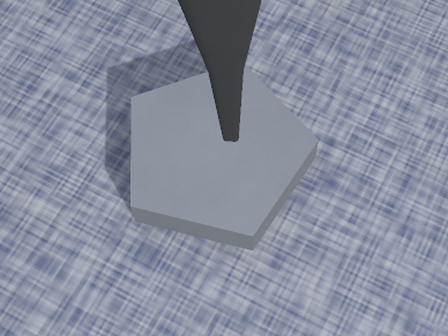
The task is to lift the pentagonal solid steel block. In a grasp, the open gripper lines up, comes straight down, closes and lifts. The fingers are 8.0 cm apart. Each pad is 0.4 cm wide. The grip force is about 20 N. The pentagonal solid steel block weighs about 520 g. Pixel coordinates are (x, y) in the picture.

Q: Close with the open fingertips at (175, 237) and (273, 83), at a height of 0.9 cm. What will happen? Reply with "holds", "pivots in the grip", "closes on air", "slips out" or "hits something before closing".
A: holds
